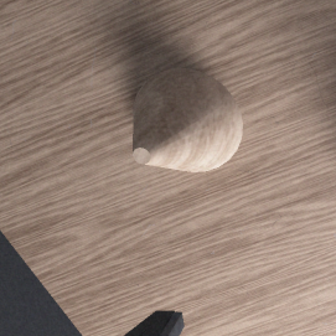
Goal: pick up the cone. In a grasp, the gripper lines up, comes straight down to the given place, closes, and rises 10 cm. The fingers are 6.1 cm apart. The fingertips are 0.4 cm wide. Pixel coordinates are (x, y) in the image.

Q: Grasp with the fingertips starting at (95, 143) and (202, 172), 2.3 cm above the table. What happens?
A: A finger catches its edge, and pushes it aside.
